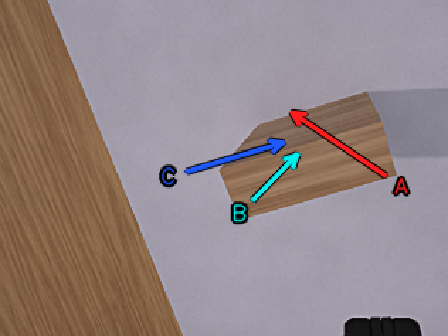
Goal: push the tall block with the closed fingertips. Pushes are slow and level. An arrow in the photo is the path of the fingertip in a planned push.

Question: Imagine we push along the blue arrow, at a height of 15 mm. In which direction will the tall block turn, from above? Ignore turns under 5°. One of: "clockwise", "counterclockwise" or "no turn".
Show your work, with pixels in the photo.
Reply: The push goes from (187, 171) to (282, 142).
In the photo, it goes mostly right.
The center of mass is at (313, 145). Projected to the push's height, it's at (316, 132).
The push's line passes through the center of mass.
Pushing right, through the center of mass, slides it with almost no turn.
Answer: no turn
